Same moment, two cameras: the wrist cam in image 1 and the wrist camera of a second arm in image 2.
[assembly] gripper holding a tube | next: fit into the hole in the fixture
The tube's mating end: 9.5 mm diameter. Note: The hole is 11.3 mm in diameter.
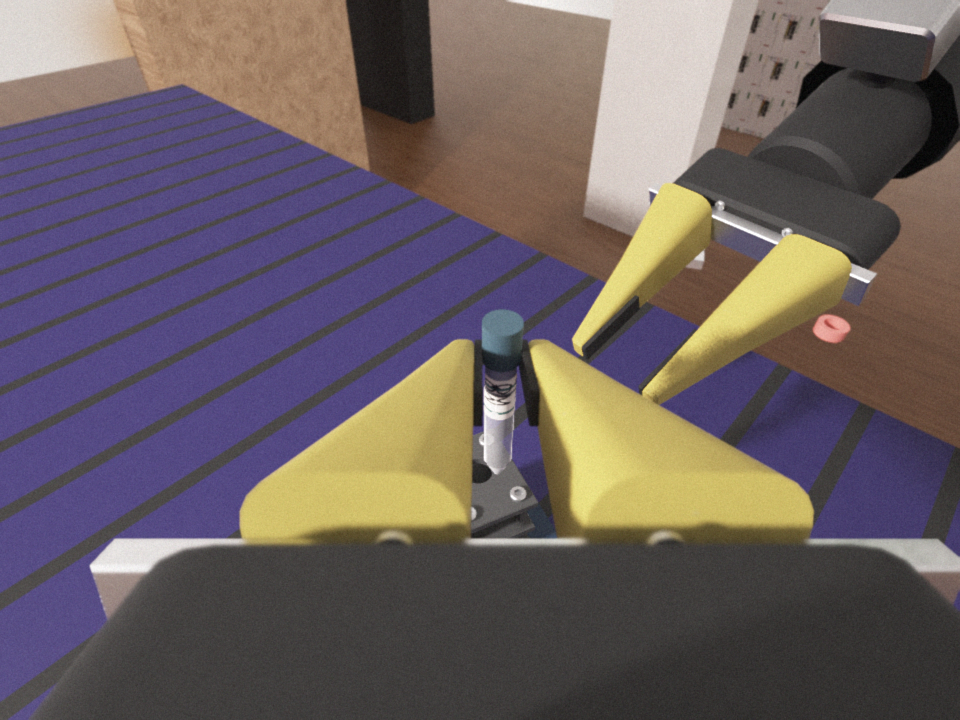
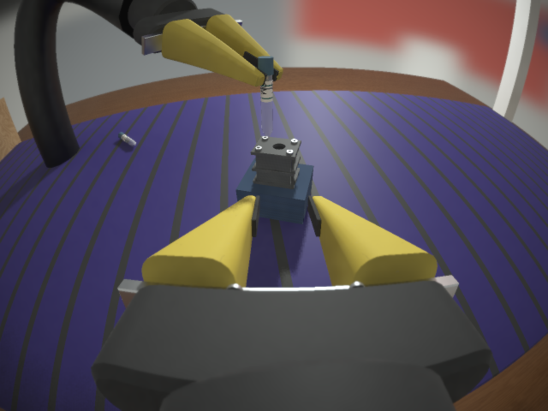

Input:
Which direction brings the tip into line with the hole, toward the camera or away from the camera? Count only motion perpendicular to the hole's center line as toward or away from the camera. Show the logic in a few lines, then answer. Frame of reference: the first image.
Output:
The first image: tip at [497, 471], hole at [477, 470]
The second image: tip at [267, 138], hole at [279, 146]
Let g be the gap along the axis, d the offset away from the first image's camera, and s the offset to the right in the first image
s ≈ 7.2 mm
In the first image it looks -0.3 mm out along the axis: 0.58 g + 0.82 d - 0.02 s = -0.3
In the second image it looks 7.3 mm out along the axis: 0.87 g - 0.31 d - 0.37 s = 7.3
Solving: g = 9.1 mm, d = -6.6 mm
=> away
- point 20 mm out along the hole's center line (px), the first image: [477, 437]
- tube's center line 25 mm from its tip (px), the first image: [498, 427]
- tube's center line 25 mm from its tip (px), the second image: [267, 110]
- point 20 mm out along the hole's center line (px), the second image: [279, 125]
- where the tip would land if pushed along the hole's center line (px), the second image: [268, 147]
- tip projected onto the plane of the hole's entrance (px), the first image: [496, 486]
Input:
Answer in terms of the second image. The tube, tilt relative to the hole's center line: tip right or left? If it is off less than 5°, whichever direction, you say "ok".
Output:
ok
